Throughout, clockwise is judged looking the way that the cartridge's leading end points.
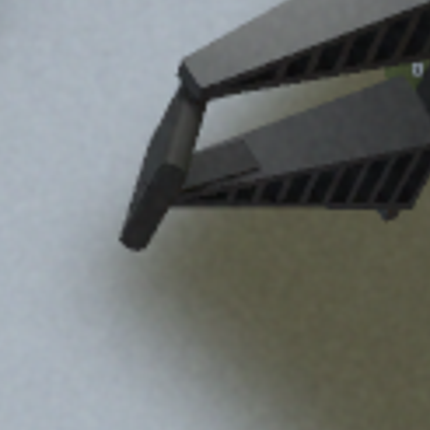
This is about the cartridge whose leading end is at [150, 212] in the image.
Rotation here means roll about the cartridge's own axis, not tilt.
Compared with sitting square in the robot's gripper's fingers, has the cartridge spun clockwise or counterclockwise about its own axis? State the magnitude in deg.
Counterclockwise, 8 degrees

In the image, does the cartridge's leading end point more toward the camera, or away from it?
Toward
